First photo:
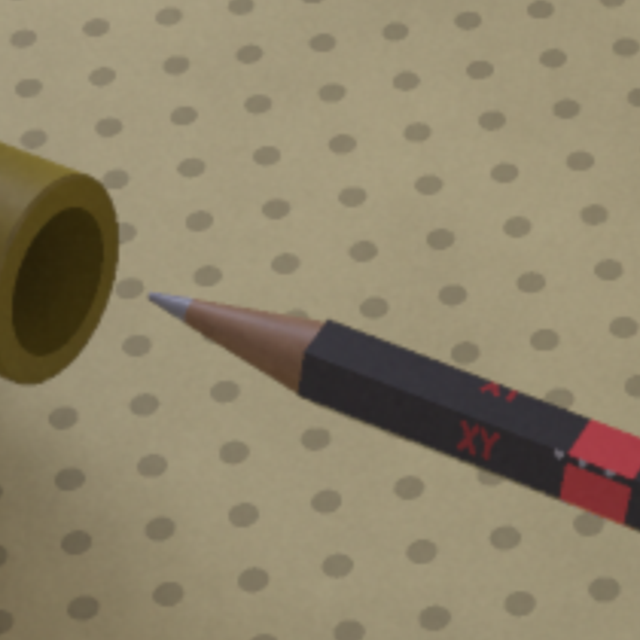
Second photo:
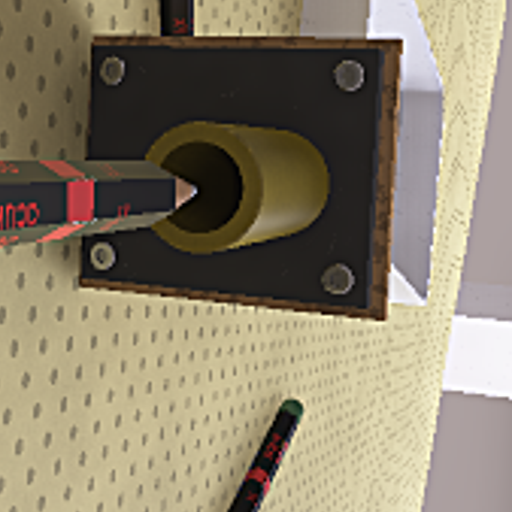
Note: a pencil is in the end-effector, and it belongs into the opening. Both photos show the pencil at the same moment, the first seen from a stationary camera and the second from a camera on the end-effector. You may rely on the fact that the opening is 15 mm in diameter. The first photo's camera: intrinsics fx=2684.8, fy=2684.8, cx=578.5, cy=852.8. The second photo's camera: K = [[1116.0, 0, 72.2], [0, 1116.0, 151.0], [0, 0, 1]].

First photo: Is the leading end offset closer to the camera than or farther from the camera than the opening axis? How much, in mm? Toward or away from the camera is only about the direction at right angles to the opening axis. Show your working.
The first photo: leading end at [150, 296], opening at [58, 282]
The second photo: leading end at [194, 190], opening at [198, 187]
Let g be the gap along the axis, d the offset away from the first photo's camera, and s the offset downward in the first photo
s ≈ -1.9 mm
In the first photo it looks 8.4 mm out along the axis: 0.86 g + 0.51 d = 8.4
In the second photo it looks 0.6 mm out along the axis: 0.32 g + 0.83 d + 0.46 s = 0.6
Solving: g = 11.3 mm, d = -2.6 mm
Answer: Closer, 2.6 mm
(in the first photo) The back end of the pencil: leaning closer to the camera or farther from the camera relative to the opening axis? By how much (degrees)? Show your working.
Leading end at [150, 296]
50 mm back along its center line: [613, 475]
If it were straight, that would be at [613, 475]
The difference has a component of 0.0 px farther from the camera
At about 3.56 px/mm, that's 0.0 / 3.56 = 0.0 mm
Its back end leans asin(0.0 / 50) = 0° that way
Answer: 0°
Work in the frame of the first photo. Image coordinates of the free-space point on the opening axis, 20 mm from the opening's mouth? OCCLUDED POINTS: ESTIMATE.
[231, 349]
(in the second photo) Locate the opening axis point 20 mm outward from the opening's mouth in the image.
[154, 190]
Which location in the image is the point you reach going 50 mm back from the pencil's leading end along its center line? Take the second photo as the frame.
[49, 200]
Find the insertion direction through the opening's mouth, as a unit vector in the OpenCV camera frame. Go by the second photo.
[0.42, 0.01, 0.91]
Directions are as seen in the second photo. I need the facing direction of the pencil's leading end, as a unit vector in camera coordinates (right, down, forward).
[0.42, 0.01, 0.91]
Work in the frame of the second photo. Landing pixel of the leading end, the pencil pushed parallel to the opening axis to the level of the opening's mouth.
[217, 188]
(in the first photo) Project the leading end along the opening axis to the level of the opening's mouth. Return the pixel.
[52, 258]
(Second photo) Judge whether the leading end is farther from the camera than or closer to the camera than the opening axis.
Closer
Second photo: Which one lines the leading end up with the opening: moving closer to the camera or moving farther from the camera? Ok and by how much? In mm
Farther, 3.2 mm
